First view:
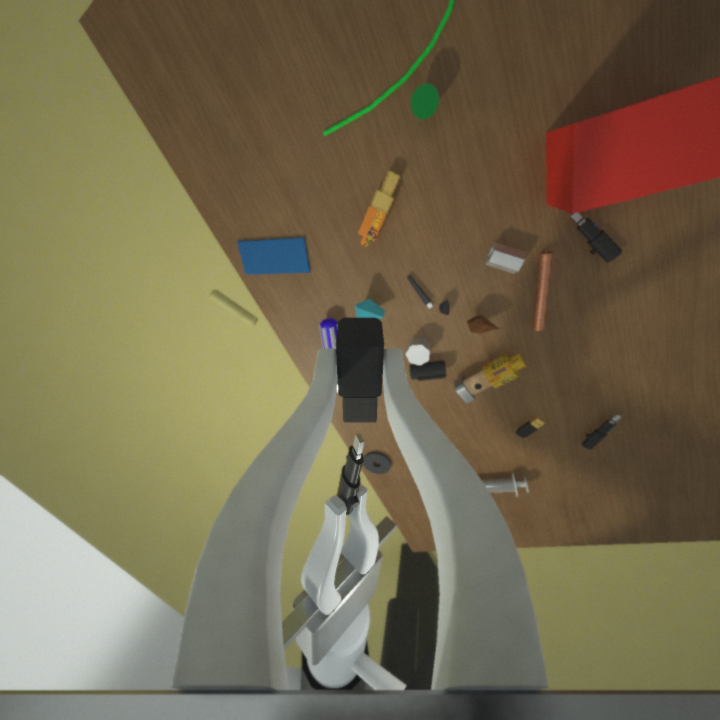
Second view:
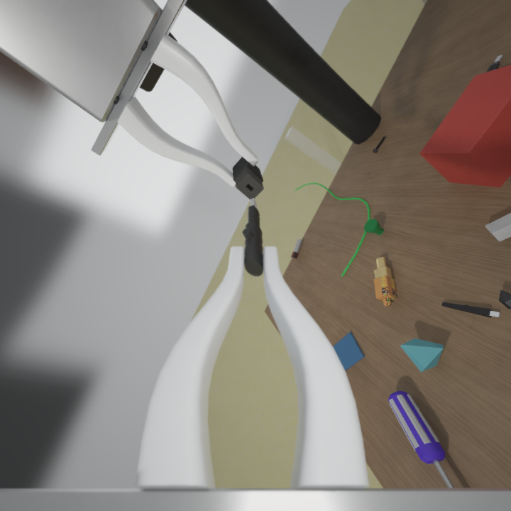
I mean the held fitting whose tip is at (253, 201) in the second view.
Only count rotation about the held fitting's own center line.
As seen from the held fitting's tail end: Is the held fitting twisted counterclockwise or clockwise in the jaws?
counterclockwise
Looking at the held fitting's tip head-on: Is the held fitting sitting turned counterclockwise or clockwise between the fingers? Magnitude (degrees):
22 degrees clockwise
